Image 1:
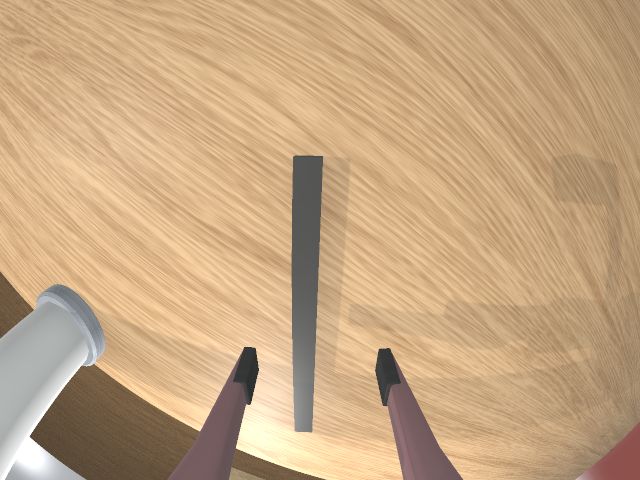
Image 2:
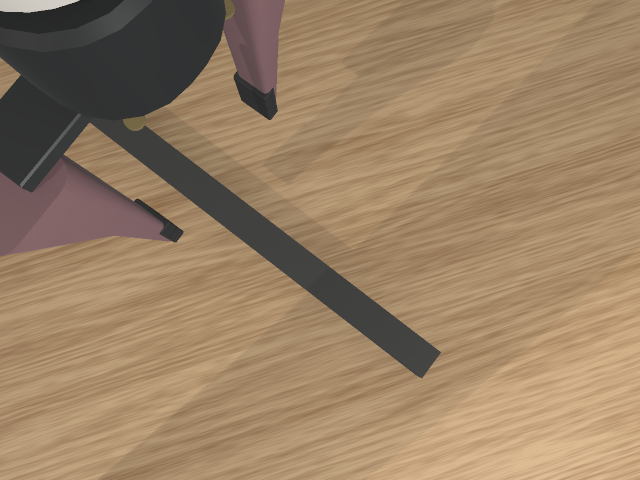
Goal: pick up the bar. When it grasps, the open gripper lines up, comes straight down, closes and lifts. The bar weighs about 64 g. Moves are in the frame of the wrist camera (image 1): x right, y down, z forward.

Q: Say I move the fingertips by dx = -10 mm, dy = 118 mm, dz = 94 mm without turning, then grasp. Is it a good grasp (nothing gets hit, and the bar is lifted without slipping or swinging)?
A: Yes.

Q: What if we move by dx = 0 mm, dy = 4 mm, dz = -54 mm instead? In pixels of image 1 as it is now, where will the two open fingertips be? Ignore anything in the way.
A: (230, 420) and (401, 421)

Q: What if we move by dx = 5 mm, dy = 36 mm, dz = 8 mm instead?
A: (273, 406) and (379, 406)

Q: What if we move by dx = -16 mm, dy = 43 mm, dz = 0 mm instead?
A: (237, 420) and (345, 425)
